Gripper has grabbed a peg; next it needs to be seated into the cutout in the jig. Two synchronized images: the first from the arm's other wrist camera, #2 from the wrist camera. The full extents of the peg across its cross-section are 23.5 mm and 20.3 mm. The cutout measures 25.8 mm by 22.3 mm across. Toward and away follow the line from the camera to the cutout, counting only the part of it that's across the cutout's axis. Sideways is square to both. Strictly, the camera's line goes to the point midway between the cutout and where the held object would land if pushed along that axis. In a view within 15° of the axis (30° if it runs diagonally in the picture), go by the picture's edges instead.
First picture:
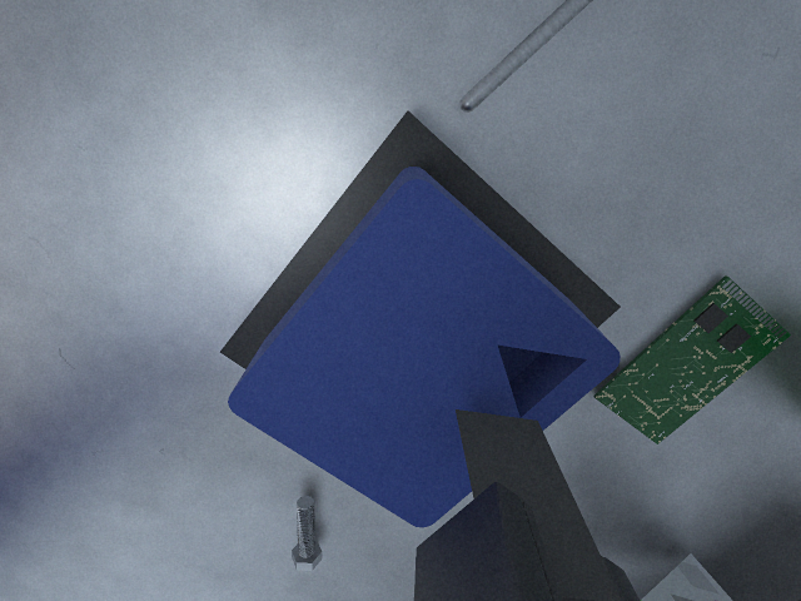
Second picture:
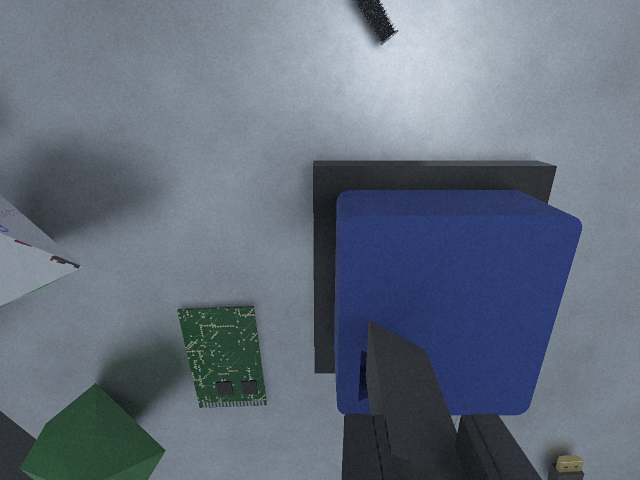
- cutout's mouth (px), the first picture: (534, 375)
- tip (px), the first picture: (490, 434)
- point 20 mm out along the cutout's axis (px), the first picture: (558, 419)
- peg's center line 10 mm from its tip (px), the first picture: (498, 460)
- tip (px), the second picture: (386, 348)
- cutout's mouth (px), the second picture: (378, 376)
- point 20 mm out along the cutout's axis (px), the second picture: (387, 420)
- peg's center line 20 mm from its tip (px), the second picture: (396, 392)
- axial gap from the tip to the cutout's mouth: 7.4 mm
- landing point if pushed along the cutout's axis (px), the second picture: (383, 335)
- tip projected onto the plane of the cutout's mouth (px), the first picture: (485, 417)
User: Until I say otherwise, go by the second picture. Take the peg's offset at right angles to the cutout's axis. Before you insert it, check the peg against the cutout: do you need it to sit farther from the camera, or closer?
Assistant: Farther
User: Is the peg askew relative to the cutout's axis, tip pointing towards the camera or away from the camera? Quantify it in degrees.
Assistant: 1° away
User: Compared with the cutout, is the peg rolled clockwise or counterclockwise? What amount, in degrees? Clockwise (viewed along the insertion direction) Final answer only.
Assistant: 0°
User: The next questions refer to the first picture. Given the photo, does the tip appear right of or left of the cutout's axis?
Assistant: left
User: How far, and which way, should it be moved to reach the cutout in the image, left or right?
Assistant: 17.6 mm right
